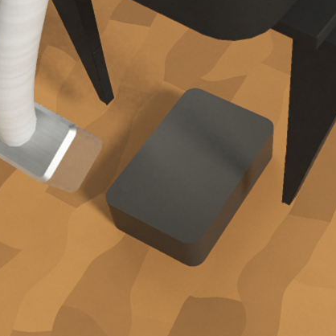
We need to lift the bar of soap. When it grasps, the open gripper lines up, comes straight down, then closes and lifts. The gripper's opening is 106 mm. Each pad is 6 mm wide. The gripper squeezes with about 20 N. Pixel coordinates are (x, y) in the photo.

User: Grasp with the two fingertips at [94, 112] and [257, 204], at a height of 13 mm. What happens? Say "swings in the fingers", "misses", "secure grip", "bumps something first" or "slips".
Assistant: secure grip
